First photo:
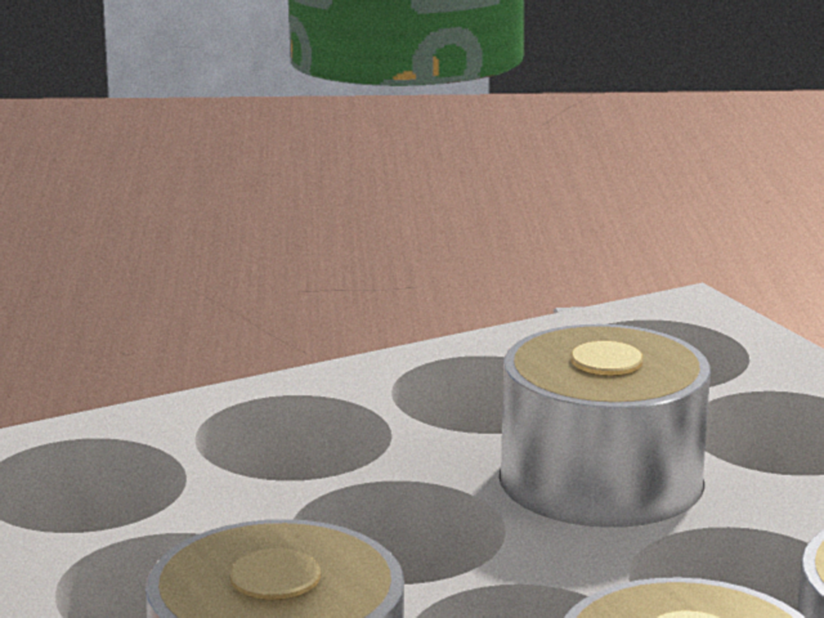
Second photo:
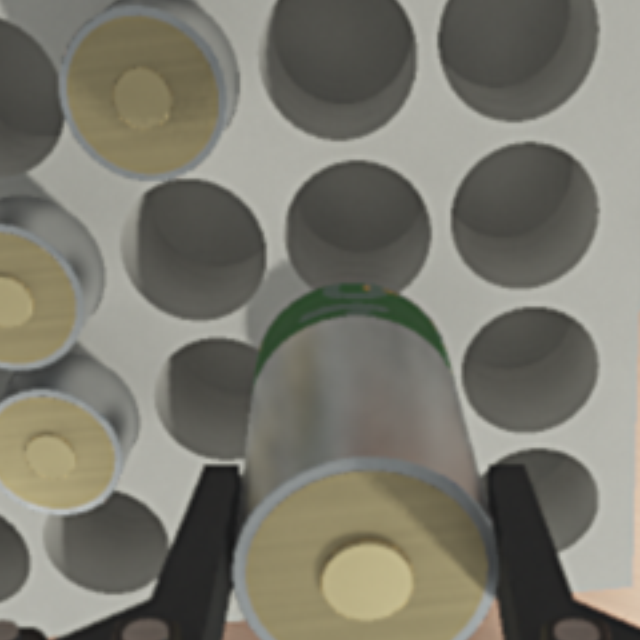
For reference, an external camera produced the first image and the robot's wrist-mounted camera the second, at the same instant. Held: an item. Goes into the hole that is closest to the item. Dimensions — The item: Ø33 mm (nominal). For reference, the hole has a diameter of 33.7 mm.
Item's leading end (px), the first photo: (406, 60)
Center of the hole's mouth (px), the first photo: (397, 530)
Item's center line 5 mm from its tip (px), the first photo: (405, 25)
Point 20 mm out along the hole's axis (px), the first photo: (397, 413)
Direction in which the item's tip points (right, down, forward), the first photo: [0.02, 0.94, 0.34]
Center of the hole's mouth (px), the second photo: (357, 235)
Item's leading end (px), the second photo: (352, 375)
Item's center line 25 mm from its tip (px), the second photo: (357, 442)
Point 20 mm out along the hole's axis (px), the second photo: (356, 263)
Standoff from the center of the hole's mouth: 75.0 mm
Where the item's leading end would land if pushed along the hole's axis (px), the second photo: (357, 240)
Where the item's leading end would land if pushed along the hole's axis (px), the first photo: (404, 528)

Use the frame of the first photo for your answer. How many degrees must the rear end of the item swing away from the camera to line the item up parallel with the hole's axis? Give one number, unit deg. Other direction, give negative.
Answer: -2

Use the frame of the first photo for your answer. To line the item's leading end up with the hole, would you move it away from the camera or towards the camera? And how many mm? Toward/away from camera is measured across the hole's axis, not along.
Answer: 0.5 mm towards

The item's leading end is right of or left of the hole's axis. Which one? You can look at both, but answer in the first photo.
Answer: Right

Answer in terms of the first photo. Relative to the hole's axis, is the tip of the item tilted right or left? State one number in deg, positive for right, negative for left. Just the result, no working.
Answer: 1

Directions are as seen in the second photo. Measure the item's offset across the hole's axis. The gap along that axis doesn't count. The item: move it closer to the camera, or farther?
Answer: Closer

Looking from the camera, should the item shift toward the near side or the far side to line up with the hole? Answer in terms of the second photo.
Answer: Near side
